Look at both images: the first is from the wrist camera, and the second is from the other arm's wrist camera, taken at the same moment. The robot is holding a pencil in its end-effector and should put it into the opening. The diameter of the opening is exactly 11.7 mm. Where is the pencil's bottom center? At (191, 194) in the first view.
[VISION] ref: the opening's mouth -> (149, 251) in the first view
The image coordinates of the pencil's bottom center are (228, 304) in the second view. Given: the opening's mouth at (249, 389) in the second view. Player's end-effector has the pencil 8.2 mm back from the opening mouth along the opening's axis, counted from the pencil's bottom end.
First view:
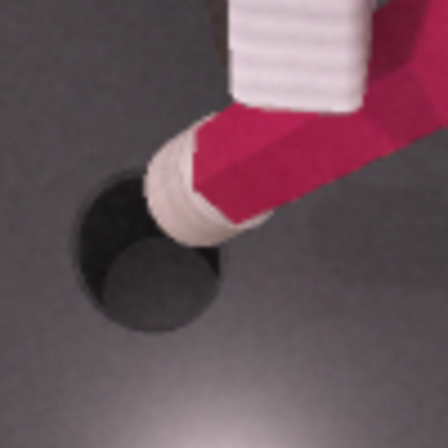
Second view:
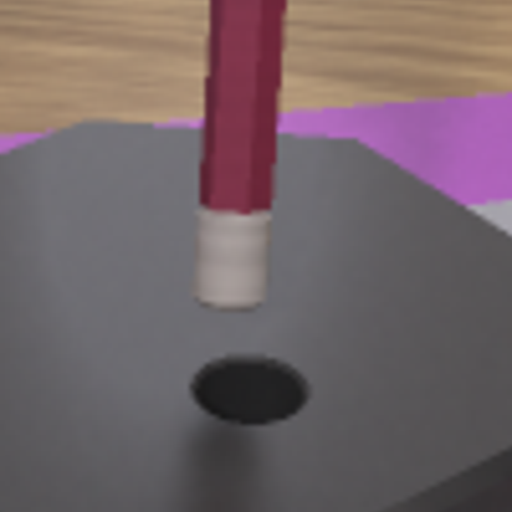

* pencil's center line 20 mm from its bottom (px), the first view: (284, 142)
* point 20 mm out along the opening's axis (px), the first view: (138, 212)
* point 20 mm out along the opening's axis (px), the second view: (260, 233)
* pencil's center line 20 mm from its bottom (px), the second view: (240, 121)
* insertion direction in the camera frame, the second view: [0.02, 0.79, 0.62]
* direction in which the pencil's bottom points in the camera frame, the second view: [-0.03, 0.94, 0.33]
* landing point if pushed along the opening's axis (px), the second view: (225, 366)
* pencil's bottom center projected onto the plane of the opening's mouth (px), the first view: (193, 211)
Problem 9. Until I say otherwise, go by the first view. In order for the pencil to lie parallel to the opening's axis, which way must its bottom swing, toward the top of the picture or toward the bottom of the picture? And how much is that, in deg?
up, 1°
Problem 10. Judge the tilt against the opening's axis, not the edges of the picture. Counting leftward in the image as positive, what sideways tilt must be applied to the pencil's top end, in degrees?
19°
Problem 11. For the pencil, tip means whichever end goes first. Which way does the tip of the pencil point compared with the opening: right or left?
Left
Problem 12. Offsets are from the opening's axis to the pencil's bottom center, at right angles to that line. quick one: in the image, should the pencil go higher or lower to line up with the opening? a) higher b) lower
b
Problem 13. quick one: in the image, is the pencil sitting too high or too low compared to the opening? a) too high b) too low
a
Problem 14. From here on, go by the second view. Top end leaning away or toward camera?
away
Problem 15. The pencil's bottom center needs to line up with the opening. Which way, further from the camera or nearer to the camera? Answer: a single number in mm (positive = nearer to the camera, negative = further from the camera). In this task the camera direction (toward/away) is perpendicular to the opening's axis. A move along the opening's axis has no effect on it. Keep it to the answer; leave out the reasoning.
4
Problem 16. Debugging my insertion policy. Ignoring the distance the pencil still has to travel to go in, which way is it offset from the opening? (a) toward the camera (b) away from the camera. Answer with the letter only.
b
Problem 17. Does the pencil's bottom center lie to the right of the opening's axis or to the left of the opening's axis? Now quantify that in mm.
left, 3 mm
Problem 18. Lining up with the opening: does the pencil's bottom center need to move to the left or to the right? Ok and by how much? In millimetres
right, 3 mm
